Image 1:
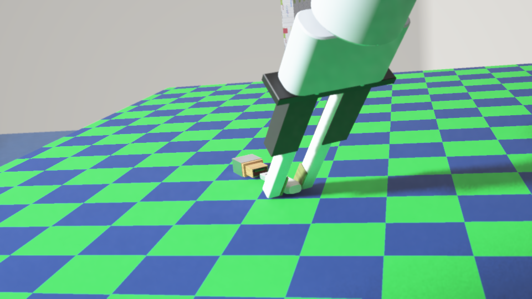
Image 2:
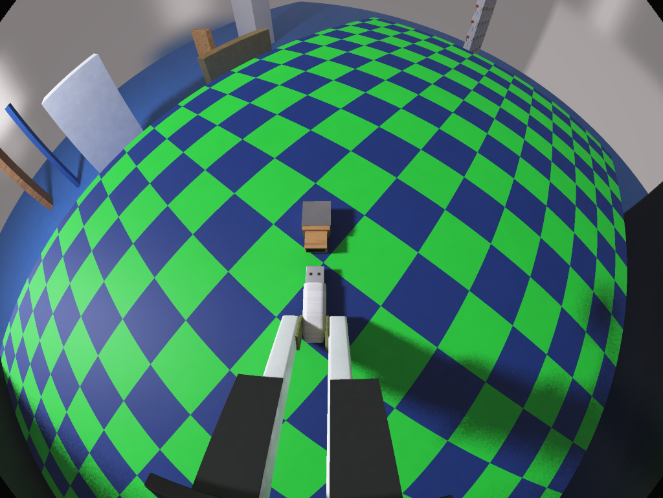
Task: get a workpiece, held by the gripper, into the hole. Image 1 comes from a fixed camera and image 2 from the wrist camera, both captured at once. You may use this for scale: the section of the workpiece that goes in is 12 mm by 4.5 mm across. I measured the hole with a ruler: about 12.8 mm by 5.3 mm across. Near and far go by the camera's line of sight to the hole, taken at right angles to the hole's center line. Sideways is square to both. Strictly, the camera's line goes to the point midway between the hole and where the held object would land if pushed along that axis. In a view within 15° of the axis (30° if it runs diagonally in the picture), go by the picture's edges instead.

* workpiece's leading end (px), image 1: (266, 174)
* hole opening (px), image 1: (260, 171)
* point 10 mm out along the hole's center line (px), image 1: (265, 174)
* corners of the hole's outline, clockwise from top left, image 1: (253, 170), (266, 167), (267, 172), (253, 176)
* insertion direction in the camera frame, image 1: [-0.45, -0.19, 0.88]
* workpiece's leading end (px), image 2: (315, 267)
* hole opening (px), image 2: (315, 250)
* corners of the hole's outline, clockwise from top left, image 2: (306, 249), (325, 249), (325, 251), (307, 251)
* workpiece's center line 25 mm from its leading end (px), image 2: (314, 303)
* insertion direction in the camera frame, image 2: [0.00, -0.92, 0.40]
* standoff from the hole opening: 12 mm
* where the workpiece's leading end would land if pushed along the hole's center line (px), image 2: (315, 250)
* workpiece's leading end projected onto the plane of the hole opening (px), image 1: (260, 171)
